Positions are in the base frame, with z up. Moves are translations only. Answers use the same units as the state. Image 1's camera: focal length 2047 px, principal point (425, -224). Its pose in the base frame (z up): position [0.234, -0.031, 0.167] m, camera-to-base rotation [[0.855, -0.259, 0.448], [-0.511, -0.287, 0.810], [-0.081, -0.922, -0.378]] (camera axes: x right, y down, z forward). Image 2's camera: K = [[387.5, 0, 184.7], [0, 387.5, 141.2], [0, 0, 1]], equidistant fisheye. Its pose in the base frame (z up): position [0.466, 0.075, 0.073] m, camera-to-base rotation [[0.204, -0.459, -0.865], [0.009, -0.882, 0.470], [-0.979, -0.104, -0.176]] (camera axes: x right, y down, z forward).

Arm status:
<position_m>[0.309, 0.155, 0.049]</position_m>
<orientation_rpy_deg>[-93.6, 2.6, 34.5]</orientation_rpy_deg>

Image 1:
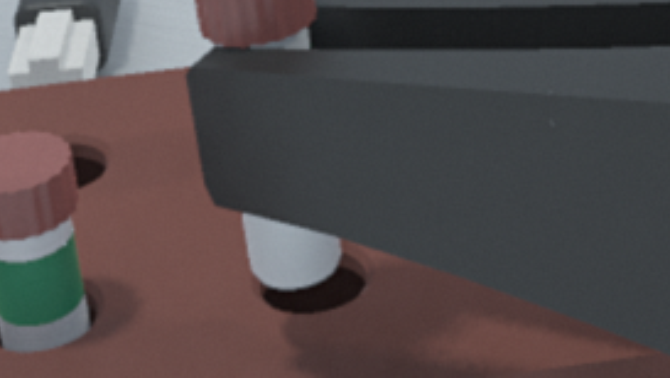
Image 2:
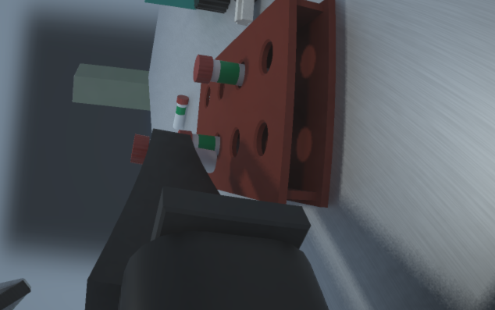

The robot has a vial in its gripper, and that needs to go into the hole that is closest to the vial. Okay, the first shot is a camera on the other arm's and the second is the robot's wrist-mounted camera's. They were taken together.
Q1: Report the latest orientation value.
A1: [-93.6, 2.6, 34.5]
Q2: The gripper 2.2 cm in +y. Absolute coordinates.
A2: [0.309, 0.177, 0.049]
